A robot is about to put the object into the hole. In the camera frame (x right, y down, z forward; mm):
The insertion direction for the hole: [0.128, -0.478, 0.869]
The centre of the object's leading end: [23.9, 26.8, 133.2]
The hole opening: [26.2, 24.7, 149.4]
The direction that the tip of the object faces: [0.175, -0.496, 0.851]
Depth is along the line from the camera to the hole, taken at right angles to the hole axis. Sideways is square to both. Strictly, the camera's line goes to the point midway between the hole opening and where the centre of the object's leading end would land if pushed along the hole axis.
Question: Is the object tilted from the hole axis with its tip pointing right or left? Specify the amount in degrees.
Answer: 3° right

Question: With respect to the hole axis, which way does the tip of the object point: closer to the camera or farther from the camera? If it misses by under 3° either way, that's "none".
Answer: none

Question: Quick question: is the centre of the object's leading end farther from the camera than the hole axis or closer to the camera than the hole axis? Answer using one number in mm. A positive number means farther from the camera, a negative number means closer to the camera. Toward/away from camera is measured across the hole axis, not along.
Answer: -6.0
